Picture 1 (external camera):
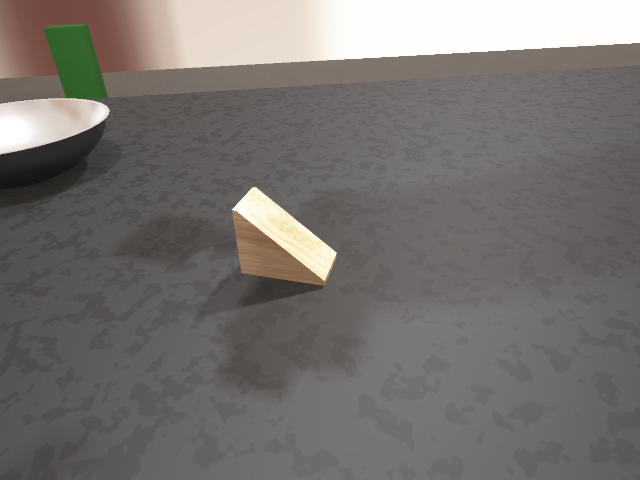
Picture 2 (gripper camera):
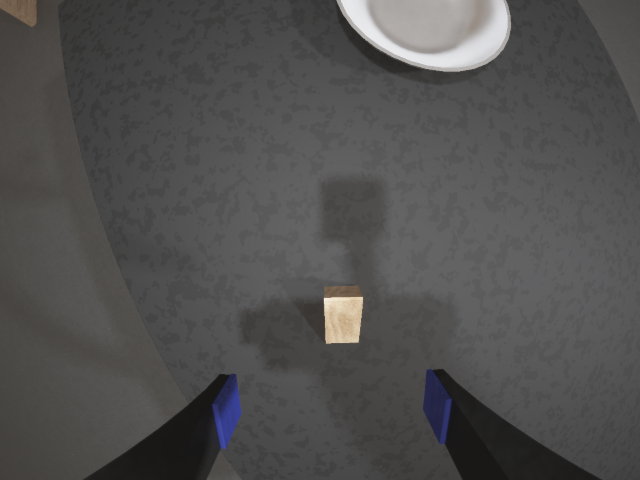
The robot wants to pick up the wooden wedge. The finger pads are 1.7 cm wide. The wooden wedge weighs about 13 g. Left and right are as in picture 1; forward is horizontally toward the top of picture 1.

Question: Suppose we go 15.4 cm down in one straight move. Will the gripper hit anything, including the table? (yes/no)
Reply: yes
